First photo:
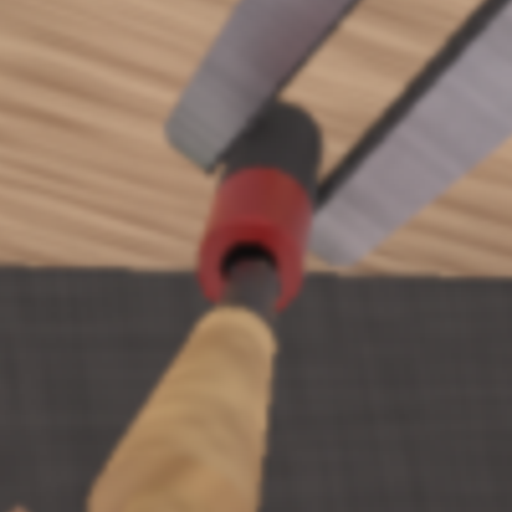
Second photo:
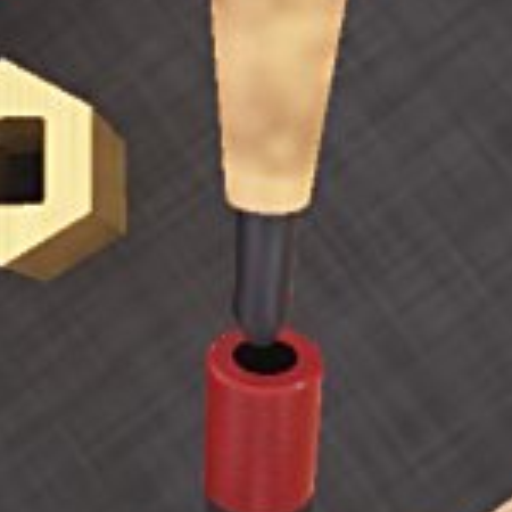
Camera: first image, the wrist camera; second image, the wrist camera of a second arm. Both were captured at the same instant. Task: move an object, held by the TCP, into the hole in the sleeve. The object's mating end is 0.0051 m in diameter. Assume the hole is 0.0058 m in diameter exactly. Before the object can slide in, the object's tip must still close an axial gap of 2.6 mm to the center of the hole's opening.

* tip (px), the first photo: (259, 271)
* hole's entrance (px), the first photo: (249, 268)
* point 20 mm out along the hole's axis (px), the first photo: (228, 357)
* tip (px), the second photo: (260, 339)
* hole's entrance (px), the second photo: (265, 356)
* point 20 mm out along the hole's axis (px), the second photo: (275, 152)
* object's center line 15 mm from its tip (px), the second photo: (268, 175)
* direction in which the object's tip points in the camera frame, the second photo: [-0.04, 0.95, 0.32]
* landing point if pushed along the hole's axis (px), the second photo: (259, 364)
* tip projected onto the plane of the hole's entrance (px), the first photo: (261, 261)

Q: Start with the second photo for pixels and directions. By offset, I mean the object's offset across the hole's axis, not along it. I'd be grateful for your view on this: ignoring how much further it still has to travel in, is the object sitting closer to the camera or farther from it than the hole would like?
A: closer

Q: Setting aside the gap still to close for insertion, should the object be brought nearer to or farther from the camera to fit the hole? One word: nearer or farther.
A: farther

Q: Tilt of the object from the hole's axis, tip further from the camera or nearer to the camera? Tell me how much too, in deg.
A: nearer, 8°

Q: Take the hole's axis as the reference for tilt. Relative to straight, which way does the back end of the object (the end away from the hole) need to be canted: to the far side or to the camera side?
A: Camera side

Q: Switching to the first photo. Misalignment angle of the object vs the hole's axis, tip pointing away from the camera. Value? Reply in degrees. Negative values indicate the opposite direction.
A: -7

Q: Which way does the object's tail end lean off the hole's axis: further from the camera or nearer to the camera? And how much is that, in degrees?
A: further, 7°
